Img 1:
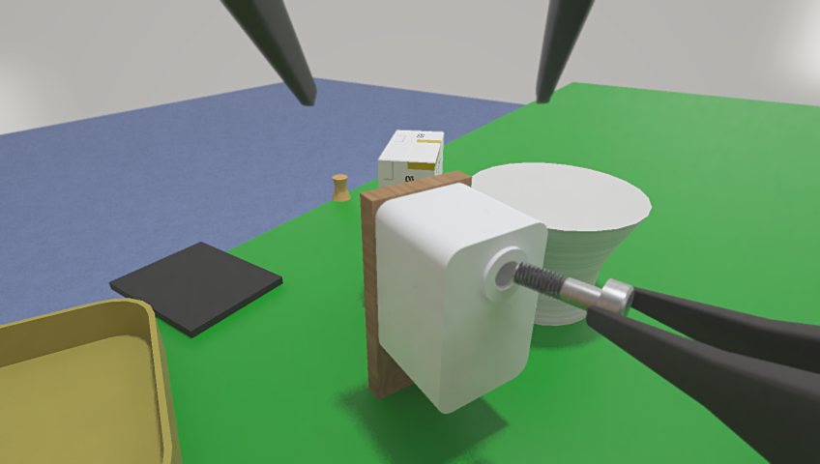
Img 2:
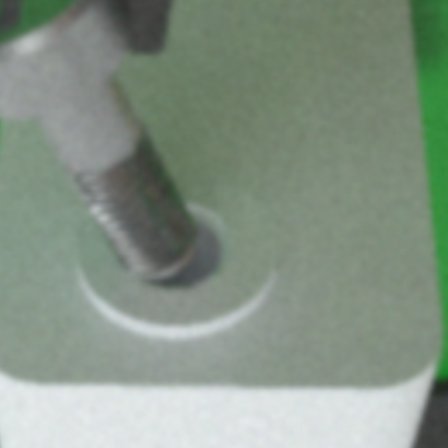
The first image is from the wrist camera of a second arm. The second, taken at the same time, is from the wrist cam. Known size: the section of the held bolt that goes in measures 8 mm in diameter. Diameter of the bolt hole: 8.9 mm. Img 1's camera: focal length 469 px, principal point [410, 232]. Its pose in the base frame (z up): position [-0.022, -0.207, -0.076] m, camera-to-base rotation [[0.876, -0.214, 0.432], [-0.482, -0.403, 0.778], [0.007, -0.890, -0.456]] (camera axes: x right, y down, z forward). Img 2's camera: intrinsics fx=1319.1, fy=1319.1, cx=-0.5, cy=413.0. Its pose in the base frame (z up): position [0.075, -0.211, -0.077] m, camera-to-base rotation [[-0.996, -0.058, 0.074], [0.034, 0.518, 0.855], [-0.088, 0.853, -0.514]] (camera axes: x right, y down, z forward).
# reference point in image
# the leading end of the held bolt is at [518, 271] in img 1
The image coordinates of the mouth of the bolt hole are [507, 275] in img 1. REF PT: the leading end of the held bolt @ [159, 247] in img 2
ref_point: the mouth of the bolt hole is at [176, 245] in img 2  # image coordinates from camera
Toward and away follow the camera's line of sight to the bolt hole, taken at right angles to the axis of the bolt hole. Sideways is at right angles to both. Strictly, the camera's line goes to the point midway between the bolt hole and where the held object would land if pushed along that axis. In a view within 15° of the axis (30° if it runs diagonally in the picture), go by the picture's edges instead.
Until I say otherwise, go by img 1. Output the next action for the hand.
Tilt the held bolt's rear end 11° toward the bottom of the picture and 15° toward the viewer, pivoting on its tip. Shift the held bolt 3 mm toward the bottom of the picture. Then guide it straight in.
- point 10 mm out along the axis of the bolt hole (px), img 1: [529, 290]
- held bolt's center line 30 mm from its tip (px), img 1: [613, 307]
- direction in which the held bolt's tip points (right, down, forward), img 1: [-0.79, -0.30, 0.54]
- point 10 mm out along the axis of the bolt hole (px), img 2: [176, 176]
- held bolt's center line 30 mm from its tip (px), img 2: [31, 13]
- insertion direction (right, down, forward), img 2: [0.11, 0.52, 0.85]
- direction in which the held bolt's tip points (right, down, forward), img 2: [0.42, 0.51, 0.75]
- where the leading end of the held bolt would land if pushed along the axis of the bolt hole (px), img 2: [159, 266]
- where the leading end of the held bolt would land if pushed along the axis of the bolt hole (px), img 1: [511, 267]
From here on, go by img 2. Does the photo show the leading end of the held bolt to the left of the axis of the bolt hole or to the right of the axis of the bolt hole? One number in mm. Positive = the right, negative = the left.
-2
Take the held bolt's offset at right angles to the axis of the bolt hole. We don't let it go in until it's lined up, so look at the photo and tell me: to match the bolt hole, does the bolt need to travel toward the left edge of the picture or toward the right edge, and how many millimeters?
Toward the right edge, 2 mm
